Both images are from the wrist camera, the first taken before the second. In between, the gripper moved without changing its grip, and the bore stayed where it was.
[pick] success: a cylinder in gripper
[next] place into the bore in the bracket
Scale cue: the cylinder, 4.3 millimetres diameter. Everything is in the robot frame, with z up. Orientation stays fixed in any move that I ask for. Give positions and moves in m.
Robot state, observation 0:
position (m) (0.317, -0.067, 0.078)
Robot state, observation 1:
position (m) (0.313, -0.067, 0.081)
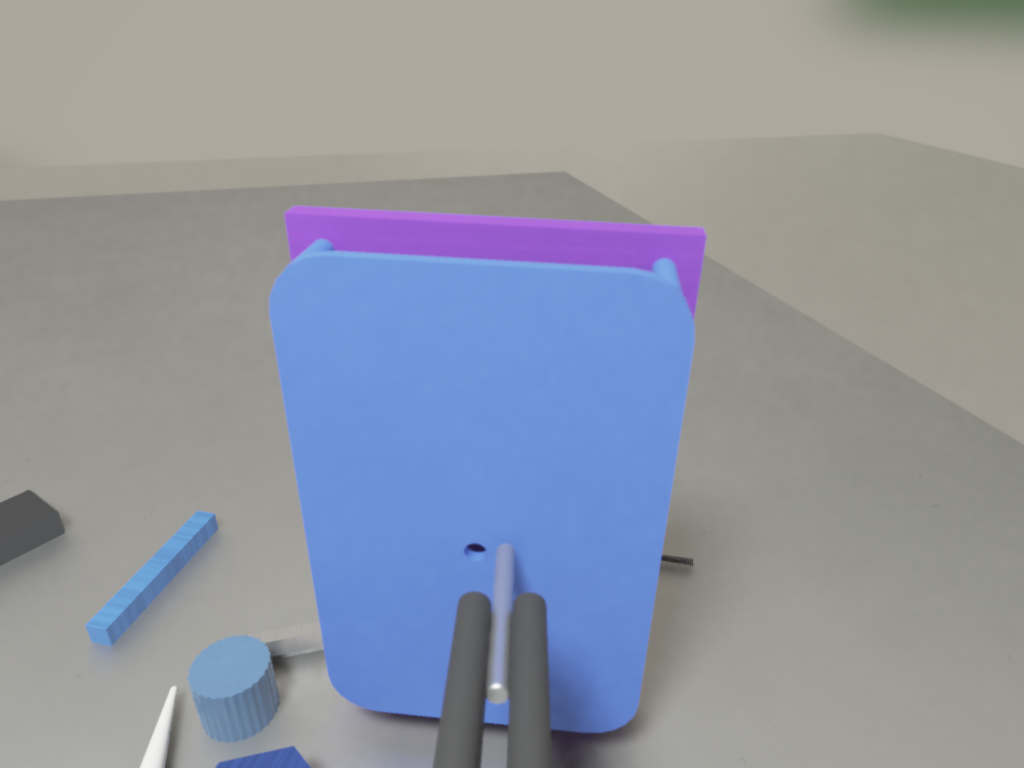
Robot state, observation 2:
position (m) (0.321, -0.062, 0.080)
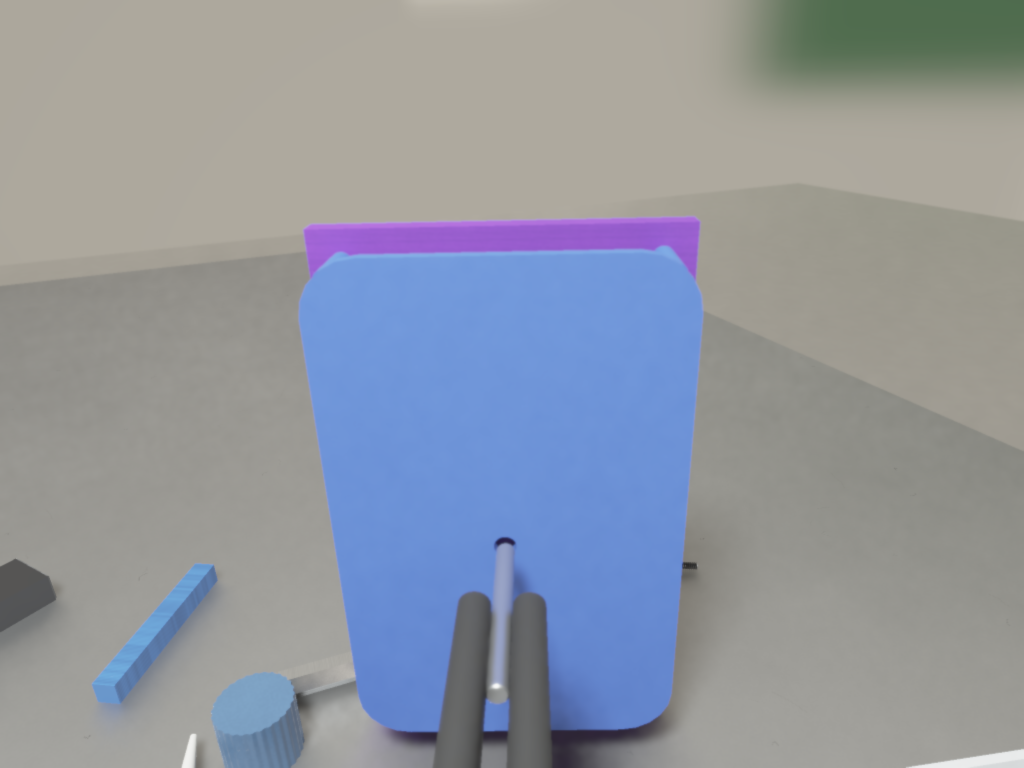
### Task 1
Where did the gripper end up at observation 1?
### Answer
(0.313, -0.067, 0.081)
